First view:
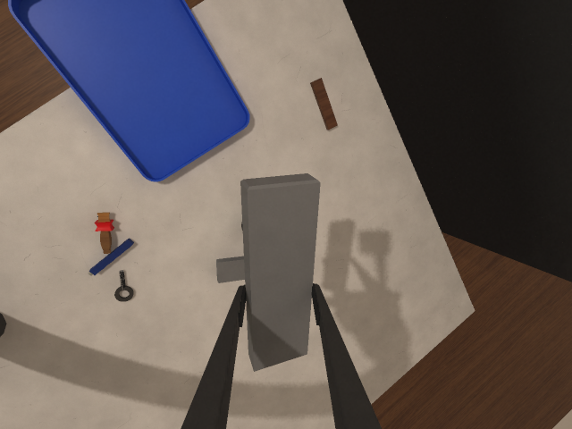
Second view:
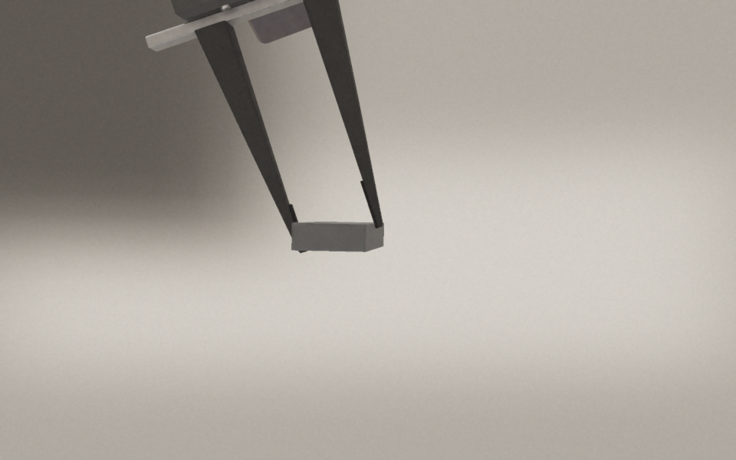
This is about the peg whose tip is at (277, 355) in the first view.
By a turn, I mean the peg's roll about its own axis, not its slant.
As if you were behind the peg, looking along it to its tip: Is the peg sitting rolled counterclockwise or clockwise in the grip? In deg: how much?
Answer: Counterclockwise, 19°

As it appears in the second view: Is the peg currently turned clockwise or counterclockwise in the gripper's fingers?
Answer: Clockwise

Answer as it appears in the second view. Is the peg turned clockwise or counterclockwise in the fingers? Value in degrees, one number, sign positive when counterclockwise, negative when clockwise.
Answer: -19

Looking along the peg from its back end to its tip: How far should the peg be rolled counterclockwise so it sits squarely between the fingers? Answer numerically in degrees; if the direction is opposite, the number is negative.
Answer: -19
